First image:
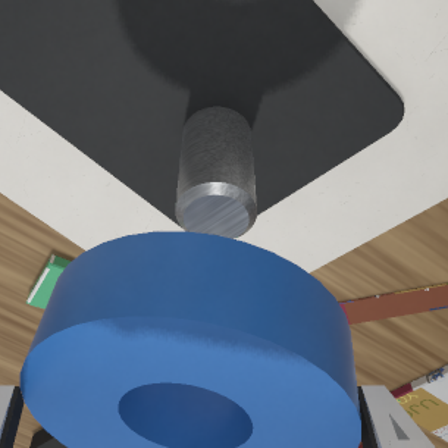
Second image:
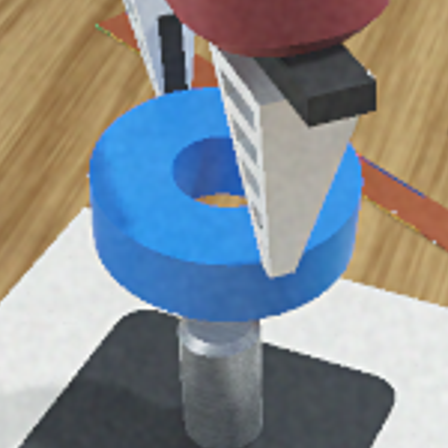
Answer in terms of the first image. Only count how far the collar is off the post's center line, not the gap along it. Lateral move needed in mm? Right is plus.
3.5 mm
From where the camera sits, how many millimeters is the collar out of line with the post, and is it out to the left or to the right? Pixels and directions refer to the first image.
3.5 mm, to the left
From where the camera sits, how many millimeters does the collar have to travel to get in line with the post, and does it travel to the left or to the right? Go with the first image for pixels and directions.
3.5 mm, to the right
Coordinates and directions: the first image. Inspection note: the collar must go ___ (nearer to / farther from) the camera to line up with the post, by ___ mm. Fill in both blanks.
Nearer to, 1.0 mm
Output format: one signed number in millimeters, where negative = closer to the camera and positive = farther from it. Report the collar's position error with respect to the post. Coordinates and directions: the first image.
1.0
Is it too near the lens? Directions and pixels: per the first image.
No
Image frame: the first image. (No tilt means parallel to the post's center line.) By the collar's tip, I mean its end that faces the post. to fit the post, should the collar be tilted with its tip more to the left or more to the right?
left
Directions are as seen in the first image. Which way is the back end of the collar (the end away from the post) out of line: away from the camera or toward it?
Away from the camera
